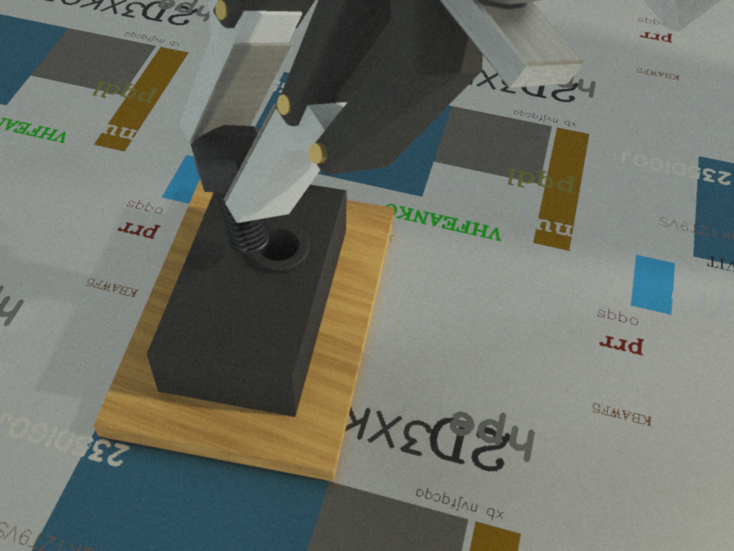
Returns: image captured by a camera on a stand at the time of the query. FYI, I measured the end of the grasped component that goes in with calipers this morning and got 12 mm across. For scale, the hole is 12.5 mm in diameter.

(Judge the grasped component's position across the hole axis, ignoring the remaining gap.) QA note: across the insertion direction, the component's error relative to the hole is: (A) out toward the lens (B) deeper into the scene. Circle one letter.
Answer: A
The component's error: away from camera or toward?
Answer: Toward the camera.
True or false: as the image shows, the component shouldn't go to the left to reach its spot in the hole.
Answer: True
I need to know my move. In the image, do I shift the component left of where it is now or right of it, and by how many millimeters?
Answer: Right of it, 8.5 mm
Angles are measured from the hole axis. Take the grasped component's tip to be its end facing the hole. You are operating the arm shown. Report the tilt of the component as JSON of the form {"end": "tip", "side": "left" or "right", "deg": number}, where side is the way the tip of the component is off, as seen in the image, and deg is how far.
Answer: {"end": "tip", "side": "right", "deg": 5}
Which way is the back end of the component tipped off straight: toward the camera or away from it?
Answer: The back end is tipped away from the camera.
